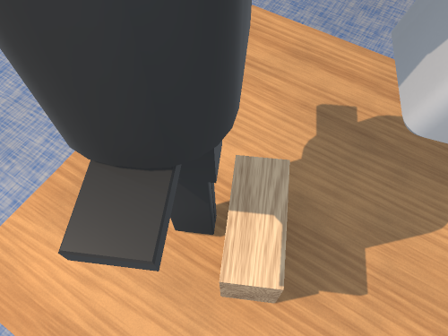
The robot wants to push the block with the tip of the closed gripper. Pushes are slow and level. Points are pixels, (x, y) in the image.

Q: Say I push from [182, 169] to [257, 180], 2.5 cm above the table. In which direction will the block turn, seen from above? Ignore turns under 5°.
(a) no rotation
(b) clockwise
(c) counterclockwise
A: b

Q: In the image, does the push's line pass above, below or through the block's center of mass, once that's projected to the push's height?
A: Above it

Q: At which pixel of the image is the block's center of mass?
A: [255, 228]
